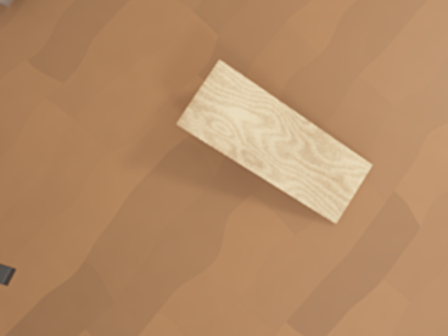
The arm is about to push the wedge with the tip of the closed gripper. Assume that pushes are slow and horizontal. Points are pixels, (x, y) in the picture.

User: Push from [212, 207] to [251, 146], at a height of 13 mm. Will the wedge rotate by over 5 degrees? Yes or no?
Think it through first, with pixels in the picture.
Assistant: In the picture, it goes mostly up.
The center of mass is at [260, 133].
The push's line passes through the center of mass.
Pushing up, through the center of mass, slides it with almost no turn.
Answer: No
